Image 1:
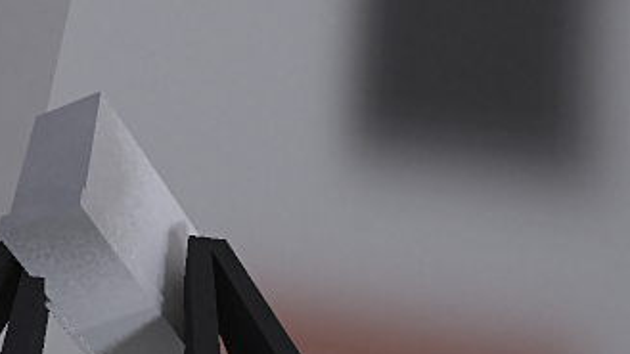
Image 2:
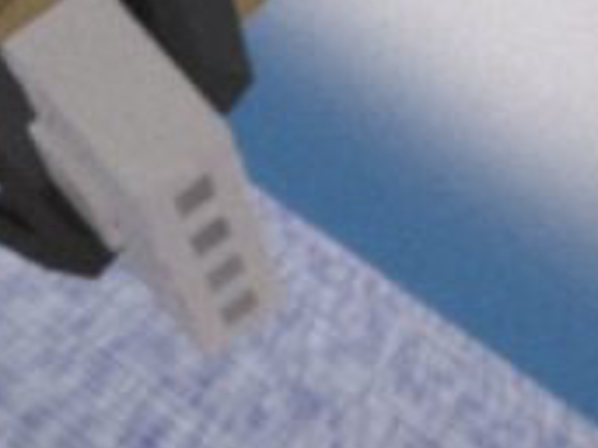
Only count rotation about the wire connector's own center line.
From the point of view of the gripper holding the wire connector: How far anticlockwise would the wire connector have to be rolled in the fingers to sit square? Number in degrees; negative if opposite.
-32
